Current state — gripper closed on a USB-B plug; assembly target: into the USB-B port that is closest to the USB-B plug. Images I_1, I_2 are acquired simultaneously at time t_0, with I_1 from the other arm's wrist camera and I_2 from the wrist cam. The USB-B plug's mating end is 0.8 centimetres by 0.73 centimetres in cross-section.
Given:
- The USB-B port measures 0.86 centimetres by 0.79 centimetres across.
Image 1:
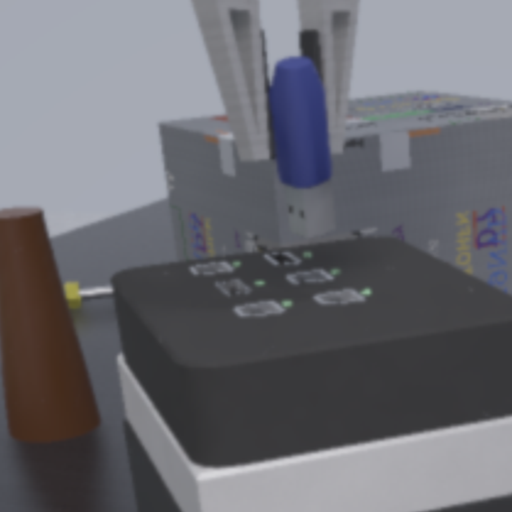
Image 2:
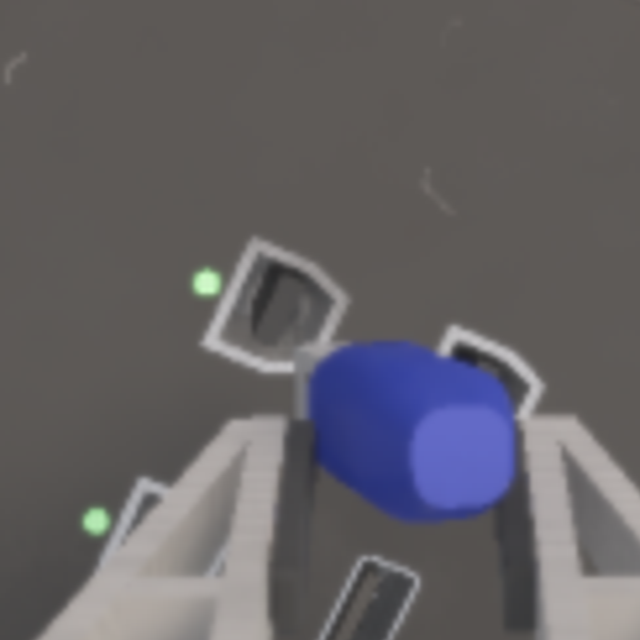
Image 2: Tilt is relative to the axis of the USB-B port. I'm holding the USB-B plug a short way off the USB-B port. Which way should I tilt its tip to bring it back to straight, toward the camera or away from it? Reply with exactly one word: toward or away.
toward
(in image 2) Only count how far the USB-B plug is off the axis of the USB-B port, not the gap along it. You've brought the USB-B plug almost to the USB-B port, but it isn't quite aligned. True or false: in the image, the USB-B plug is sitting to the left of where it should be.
False
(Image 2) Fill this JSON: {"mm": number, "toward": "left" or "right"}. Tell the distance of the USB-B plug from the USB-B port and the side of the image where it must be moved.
{"mm": 4.2, "toward": "left"}
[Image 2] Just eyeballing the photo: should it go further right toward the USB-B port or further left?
It should go further left.
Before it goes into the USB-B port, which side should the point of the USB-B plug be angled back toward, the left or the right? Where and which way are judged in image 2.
It should be angled back toward the right.
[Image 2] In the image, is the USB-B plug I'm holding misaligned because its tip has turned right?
No
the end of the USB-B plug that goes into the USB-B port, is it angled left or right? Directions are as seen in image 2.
left
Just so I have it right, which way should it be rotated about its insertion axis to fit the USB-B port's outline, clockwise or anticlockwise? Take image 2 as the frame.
Clockwise
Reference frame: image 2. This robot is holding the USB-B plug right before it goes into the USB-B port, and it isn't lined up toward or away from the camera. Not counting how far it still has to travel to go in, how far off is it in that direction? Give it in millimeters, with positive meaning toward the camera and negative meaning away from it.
-2.6 mm
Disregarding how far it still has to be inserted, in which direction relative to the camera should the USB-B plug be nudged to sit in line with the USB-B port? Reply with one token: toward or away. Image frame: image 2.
toward
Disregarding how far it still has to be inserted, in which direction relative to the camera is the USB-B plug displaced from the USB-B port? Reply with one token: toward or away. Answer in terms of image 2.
away
